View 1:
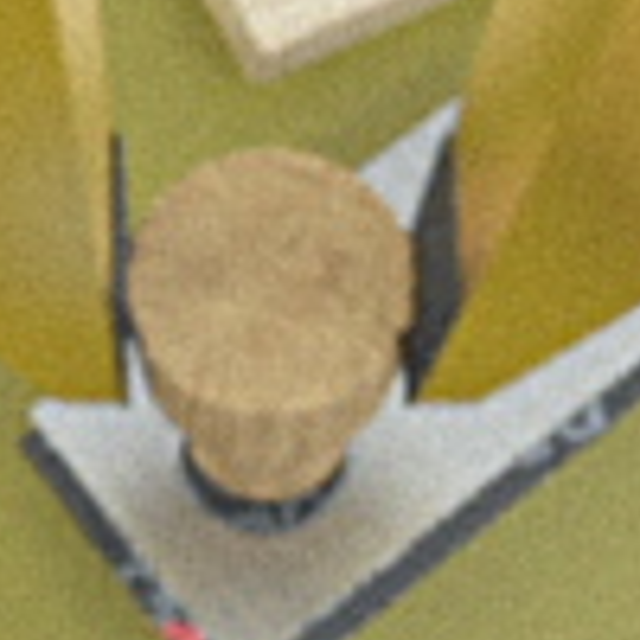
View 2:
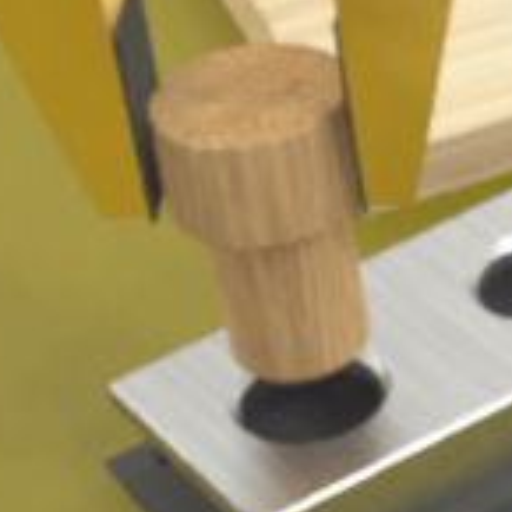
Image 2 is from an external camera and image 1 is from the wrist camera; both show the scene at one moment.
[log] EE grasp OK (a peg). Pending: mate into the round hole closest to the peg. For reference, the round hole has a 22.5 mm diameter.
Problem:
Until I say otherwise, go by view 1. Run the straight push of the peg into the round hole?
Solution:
No. Tilt the peg's back end 2° towards the camera, pivoting on its leading end. Then push it straight in.
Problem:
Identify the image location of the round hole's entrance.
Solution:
(262, 445)
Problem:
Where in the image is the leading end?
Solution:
(266, 425)
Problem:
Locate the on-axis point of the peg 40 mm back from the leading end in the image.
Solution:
(269, 293)
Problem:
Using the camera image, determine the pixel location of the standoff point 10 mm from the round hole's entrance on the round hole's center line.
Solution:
(265, 422)
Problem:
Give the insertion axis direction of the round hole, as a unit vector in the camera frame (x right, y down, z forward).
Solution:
[0.02, 0.33, 0.94]
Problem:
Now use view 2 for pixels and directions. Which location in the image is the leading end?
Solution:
(303, 349)
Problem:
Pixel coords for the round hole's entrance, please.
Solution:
(309, 392)
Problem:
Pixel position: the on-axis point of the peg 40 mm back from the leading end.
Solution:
(254, 118)
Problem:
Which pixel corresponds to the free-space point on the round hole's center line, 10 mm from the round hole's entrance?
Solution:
(299, 339)
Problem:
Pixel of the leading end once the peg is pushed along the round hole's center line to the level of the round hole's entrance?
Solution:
(311, 391)
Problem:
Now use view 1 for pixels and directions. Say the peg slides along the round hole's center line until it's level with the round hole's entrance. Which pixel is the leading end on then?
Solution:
(264, 443)
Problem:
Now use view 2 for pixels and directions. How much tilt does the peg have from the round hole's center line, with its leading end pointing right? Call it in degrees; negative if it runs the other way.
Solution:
1
